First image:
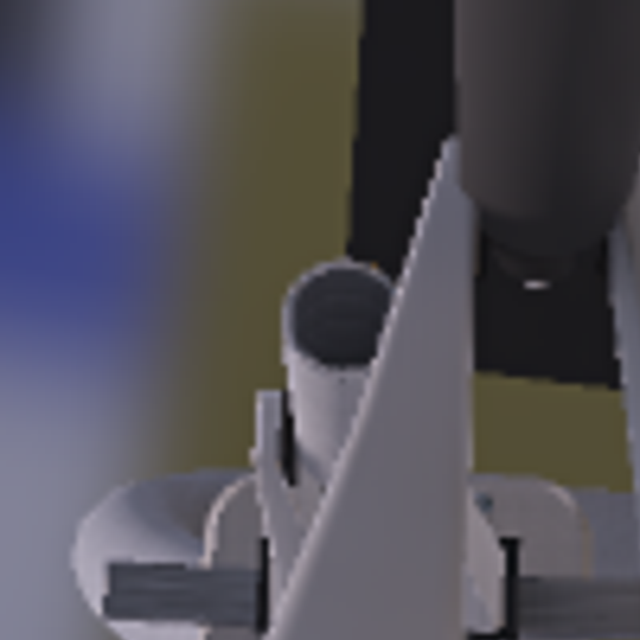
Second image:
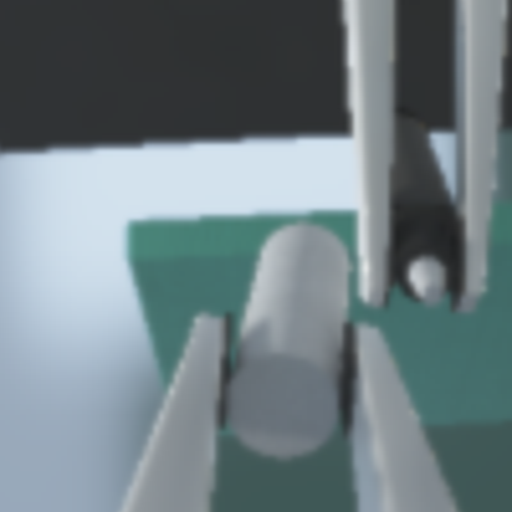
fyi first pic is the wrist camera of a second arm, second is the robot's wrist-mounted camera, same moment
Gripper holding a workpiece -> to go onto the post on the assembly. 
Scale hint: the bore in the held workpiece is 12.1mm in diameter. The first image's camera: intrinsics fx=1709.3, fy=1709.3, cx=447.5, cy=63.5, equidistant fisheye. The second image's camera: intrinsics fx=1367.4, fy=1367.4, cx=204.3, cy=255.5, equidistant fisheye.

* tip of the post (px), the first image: (535, 272)
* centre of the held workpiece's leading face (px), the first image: (344, 318)
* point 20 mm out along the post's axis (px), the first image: (529, 334)
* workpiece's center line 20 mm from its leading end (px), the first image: (345, 372)
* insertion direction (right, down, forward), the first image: [-0.01, -0.48, -0.88]
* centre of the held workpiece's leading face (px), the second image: (304, 265)
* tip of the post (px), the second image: (431, 294)
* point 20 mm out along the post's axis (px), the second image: (443, 342)
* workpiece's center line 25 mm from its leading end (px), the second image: (295, 325)
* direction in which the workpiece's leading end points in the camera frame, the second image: [0.12, -0.33, 0.94]
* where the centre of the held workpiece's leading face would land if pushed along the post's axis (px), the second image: (304, 258)
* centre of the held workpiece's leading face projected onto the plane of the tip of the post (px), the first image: (342, 307)
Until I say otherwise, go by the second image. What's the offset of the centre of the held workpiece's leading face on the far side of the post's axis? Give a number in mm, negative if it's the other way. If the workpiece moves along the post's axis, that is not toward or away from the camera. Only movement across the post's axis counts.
-9
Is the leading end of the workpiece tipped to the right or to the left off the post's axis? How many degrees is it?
right, 3 degrees
